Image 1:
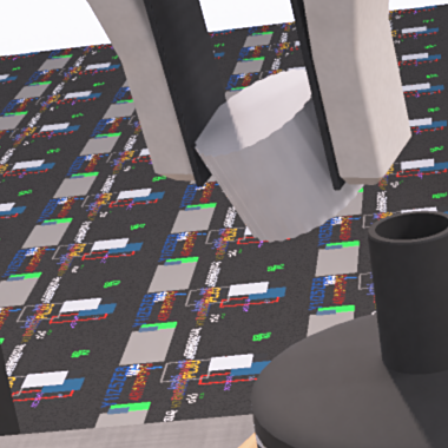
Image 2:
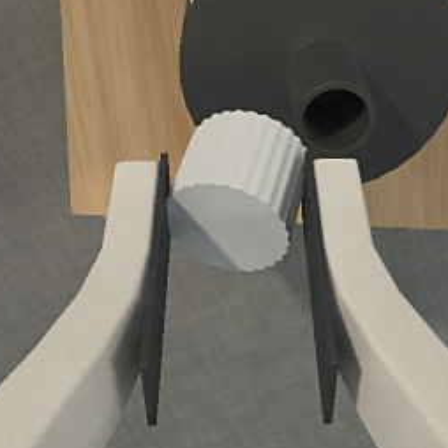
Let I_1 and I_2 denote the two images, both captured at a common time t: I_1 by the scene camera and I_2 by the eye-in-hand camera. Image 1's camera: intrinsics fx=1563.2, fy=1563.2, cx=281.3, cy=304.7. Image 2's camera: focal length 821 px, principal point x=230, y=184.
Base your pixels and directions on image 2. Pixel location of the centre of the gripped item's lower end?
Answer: x=250, y=156

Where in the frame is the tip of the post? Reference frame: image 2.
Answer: x=335, y=120

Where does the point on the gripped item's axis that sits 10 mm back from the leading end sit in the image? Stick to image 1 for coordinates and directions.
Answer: x=270, y=137

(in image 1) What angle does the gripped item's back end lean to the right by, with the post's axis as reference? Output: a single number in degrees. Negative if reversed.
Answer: -22

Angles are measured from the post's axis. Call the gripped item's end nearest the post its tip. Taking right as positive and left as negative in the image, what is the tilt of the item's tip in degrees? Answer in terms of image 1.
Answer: 22°

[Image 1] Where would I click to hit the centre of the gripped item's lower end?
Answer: x=308, y=197

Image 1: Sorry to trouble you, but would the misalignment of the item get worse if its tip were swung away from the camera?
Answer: Yes

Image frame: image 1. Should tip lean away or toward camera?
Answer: toward

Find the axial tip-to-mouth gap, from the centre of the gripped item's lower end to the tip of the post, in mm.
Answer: 4.9 mm

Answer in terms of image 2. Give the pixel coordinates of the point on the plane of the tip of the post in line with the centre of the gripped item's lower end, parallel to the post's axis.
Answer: x=249, y=142

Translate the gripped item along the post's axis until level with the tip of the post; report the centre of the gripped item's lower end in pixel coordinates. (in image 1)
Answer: x=312, y=232

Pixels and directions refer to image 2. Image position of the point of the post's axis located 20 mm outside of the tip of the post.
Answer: x=354, y=185

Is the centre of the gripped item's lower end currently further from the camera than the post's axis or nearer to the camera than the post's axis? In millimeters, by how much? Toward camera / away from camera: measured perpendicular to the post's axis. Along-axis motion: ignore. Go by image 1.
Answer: further, 2.4 mm

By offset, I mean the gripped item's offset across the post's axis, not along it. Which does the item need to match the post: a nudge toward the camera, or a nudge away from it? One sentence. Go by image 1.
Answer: It needs a nudge toward the camera.

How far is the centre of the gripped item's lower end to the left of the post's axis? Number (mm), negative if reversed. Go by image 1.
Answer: 13.0

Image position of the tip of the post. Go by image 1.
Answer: x=412, y=226

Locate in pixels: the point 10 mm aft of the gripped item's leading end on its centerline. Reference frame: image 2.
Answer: x=232, y=207

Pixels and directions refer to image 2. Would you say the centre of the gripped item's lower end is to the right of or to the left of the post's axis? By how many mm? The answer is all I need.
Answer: left, 13.1 mm

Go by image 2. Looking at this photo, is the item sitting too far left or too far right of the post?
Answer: It's sitting too far left.
